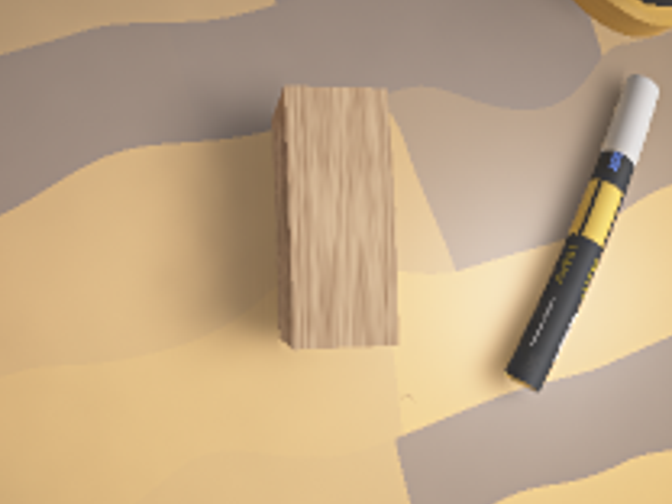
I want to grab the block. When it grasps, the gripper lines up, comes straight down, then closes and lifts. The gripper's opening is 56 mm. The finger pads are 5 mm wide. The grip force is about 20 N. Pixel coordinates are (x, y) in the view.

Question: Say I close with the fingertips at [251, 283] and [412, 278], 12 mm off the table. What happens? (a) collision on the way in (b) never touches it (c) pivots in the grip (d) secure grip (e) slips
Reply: d
